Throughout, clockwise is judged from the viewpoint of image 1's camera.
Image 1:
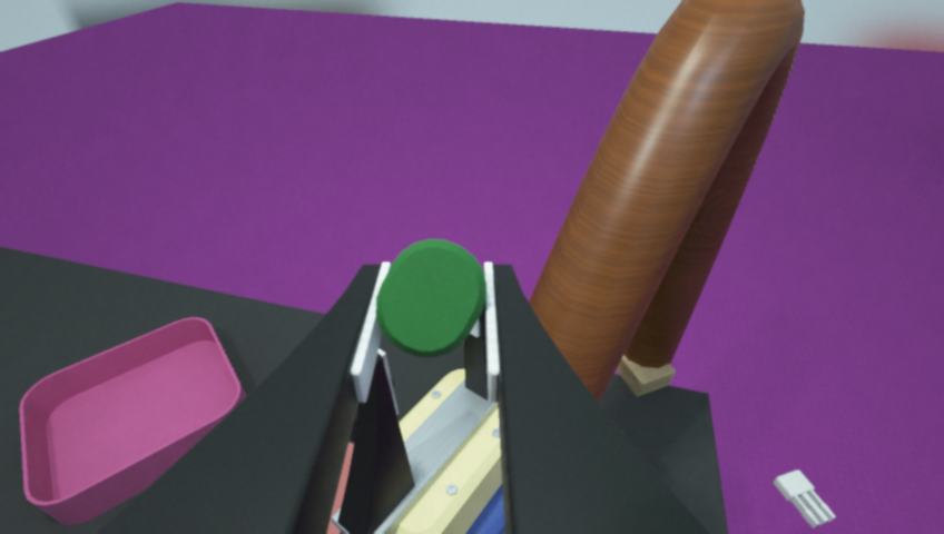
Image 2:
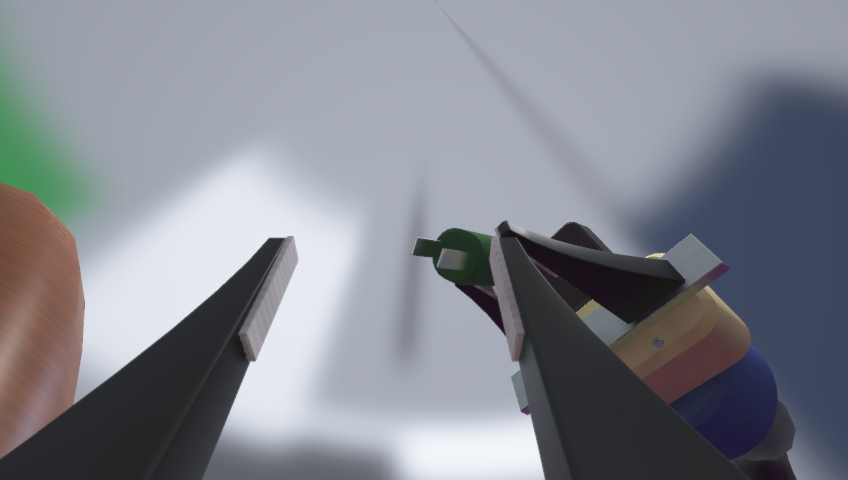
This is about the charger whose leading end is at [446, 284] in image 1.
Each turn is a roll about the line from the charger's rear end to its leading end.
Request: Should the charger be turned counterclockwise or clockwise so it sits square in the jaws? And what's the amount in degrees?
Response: Counterclockwise, 29.1°
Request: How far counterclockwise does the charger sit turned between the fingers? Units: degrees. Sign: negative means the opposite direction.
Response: -29.1
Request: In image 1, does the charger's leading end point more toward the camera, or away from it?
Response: Away
